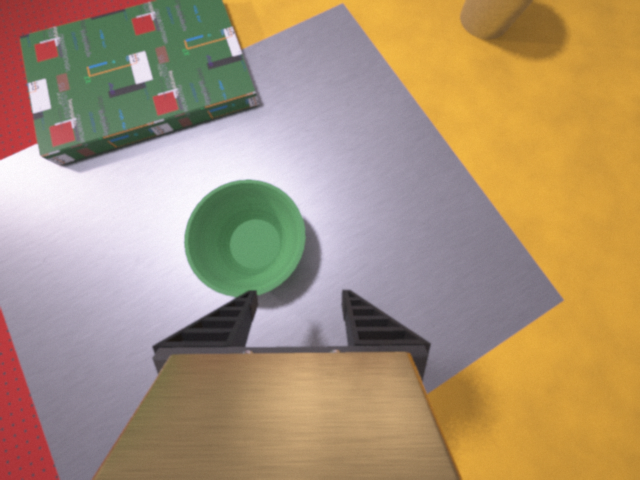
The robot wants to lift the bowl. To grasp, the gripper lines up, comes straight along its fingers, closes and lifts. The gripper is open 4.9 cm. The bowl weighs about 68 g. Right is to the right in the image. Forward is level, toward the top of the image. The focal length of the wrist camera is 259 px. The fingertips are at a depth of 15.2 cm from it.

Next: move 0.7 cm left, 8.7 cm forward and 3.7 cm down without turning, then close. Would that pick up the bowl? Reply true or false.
false

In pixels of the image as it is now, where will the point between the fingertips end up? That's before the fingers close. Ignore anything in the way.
(295, 183)

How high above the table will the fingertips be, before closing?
5.9 cm

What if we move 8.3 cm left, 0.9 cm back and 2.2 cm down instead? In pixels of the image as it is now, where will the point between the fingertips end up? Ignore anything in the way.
(175, 311)

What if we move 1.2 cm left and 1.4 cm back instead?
(279, 321)

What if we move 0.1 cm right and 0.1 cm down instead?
(300, 297)

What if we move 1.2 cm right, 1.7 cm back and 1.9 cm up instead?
(320, 333)

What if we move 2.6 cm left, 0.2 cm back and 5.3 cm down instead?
(270, 298)

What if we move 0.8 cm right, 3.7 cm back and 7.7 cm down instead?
(314, 340)

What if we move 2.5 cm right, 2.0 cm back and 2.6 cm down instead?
(339, 326)
